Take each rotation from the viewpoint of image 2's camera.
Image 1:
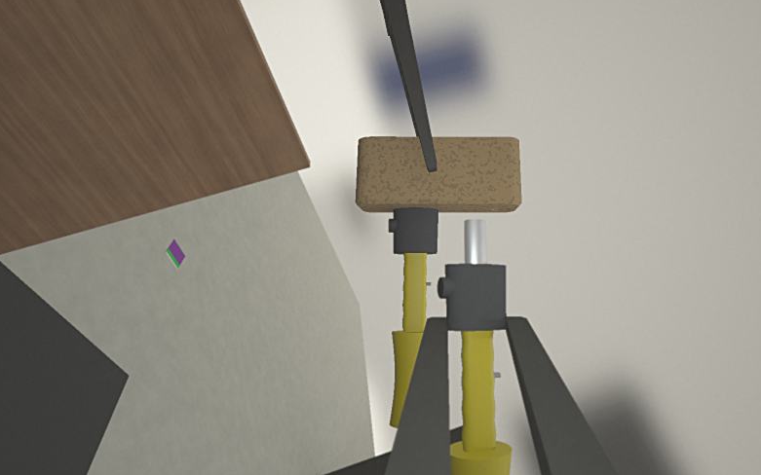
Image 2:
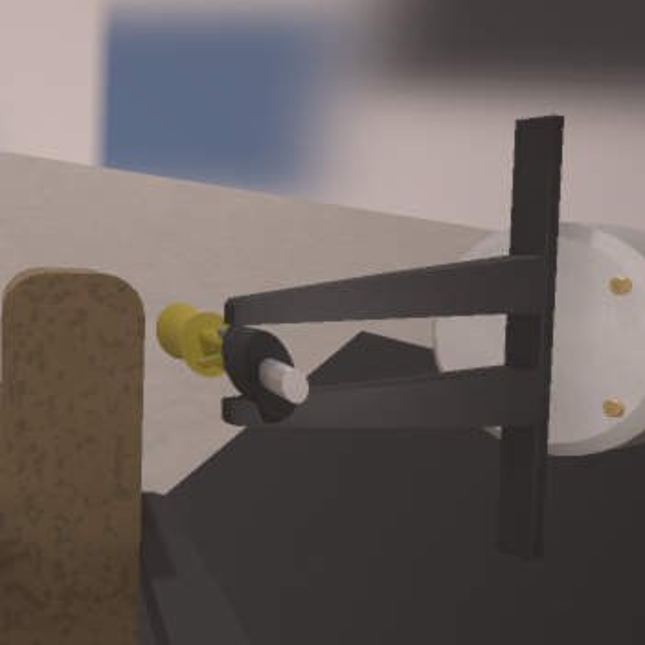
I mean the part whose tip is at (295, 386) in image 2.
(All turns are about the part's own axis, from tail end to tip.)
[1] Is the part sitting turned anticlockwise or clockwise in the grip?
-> Anticlockwise

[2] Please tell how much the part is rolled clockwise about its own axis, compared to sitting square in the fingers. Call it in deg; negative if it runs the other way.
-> -19.2
